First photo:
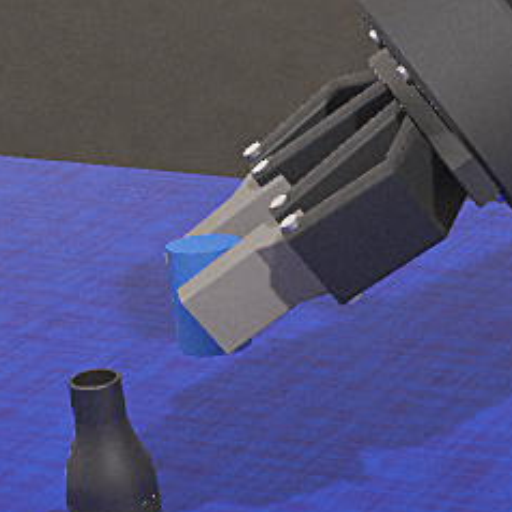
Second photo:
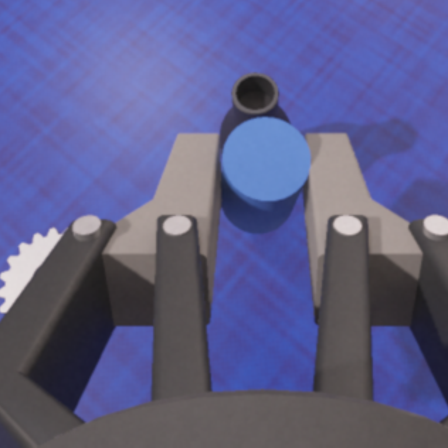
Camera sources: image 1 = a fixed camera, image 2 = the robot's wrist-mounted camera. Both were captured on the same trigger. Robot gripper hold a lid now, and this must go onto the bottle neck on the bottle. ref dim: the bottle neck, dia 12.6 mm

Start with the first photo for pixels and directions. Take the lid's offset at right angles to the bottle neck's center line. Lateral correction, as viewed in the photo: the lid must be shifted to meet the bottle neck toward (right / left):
Left
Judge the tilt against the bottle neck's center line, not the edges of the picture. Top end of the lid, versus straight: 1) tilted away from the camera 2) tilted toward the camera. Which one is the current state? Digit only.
1
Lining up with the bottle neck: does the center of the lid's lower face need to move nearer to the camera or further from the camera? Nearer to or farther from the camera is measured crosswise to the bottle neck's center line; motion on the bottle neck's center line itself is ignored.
nearer
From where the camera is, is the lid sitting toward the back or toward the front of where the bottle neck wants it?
back
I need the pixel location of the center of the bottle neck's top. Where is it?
[94, 378]
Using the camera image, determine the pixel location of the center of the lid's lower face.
[215, 345]
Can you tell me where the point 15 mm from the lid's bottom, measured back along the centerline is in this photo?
[208, 286]
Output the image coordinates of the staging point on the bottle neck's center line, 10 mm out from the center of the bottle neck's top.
[87, 339]
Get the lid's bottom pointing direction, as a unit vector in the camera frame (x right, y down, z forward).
[0.05, 0.93, 0.37]
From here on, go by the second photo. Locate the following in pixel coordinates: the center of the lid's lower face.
[257, 196]
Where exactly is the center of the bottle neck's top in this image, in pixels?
[255, 92]
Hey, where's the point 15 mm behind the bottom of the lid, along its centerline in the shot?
[262, 175]
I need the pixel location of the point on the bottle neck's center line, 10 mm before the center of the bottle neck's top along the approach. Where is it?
[254, 73]
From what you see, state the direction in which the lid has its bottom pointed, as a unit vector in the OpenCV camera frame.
[-0.08, 0.48, 0.87]
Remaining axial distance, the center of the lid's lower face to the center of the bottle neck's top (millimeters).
3.5 mm
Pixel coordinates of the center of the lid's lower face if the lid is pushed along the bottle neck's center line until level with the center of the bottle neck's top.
[257, 201]
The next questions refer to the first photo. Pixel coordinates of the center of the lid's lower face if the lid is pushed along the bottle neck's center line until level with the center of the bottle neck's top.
[217, 358]
